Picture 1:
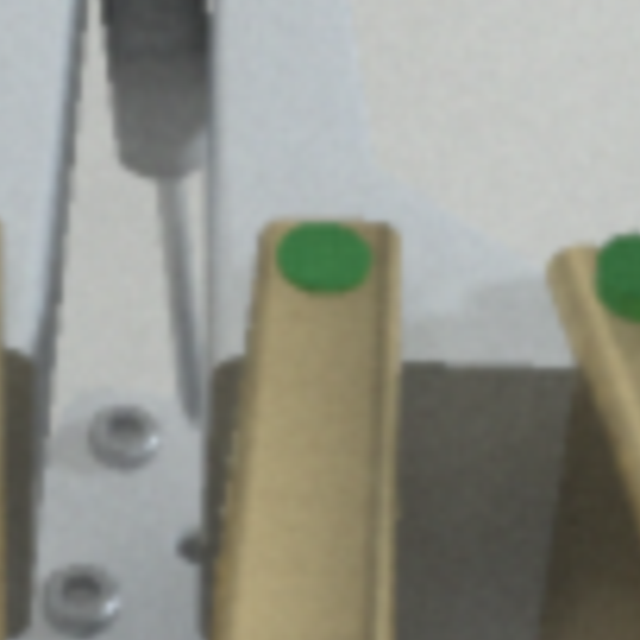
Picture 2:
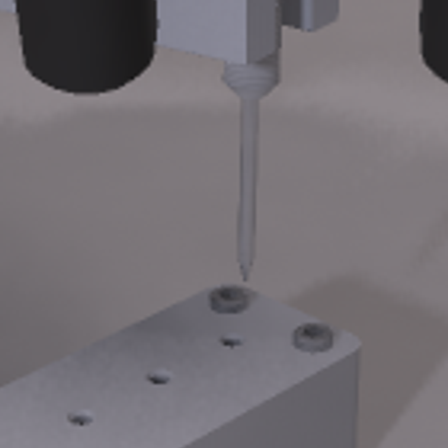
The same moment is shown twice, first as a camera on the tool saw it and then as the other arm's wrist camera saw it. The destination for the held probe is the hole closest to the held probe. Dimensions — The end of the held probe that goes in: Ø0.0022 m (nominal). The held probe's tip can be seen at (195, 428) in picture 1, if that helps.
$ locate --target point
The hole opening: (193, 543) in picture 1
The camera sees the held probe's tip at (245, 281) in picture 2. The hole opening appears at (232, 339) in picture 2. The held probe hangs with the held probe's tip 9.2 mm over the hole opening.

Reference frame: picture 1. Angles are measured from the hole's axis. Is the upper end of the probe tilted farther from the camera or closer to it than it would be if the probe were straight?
closer
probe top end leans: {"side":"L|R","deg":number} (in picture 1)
{"side":"L","deg":6}
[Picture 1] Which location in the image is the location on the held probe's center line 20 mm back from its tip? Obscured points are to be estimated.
(174, 216)
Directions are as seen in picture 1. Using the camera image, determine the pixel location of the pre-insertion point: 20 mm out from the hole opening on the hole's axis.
(205, 331)
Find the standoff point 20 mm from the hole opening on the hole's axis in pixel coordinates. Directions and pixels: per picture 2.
(232, 202)
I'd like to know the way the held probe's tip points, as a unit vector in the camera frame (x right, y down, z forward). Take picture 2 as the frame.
[-0.05, 0.90, 0.44]
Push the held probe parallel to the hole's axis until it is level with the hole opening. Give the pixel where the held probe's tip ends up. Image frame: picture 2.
(245, 342)
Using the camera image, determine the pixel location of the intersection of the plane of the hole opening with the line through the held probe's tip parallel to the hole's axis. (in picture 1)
(190, 523)
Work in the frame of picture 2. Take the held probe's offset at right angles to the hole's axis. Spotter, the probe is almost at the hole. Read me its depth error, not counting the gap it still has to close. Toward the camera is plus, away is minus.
+1 mm
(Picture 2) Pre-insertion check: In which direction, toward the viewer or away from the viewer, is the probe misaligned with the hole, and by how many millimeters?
Toward the viewer, 1 mm
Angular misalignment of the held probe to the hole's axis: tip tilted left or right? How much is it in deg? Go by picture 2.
left, 1°
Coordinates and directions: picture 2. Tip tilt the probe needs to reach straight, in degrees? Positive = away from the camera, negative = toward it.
+7°
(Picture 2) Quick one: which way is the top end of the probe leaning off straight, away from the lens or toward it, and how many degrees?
Away from the lens, 7°
